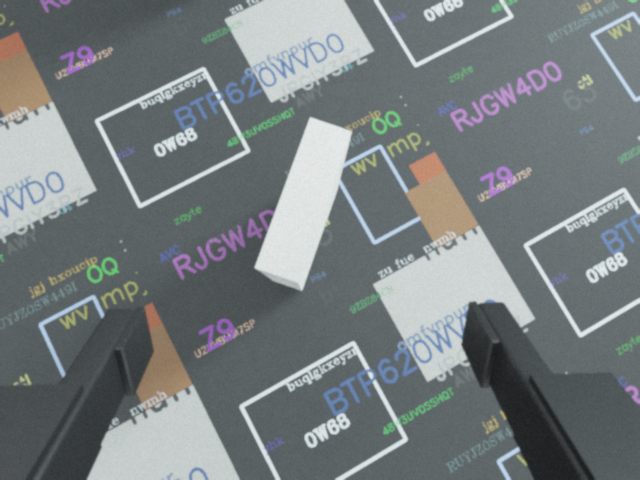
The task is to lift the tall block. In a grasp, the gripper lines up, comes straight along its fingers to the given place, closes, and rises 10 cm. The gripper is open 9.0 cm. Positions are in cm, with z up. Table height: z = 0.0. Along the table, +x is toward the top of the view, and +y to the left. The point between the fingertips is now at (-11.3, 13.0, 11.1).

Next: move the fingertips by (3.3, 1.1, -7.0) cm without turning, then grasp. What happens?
It's held firmly, and lifts cleanly.
